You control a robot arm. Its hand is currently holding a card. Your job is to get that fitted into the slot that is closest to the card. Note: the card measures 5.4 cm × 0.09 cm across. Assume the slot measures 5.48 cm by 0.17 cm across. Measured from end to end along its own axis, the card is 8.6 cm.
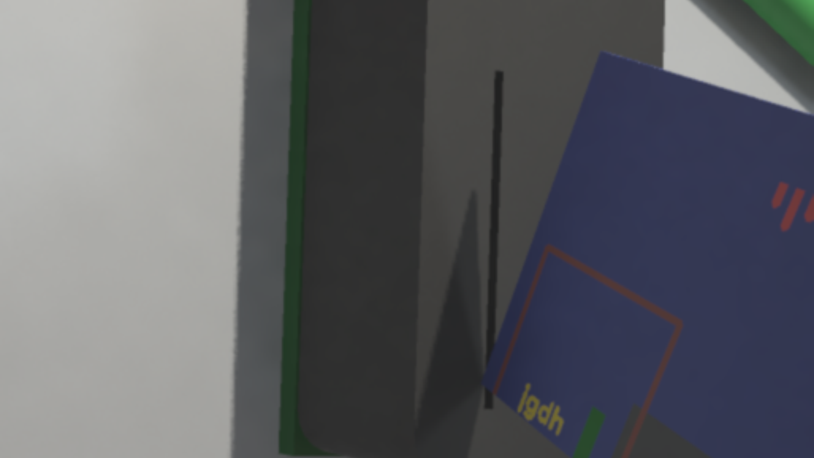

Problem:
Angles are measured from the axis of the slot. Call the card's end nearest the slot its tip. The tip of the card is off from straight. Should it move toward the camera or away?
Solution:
toward
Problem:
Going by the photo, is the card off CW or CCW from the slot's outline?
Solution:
It's off 3° CW.
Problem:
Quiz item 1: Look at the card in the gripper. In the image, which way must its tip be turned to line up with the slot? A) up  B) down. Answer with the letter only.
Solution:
B
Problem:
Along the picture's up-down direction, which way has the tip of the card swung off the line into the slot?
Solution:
Upward
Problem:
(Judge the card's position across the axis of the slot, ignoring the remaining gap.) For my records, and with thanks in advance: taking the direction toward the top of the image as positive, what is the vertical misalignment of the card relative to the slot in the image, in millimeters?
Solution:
+1.7 mm
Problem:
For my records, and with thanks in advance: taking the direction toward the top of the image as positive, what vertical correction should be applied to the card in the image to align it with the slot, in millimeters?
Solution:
-1.7 mm
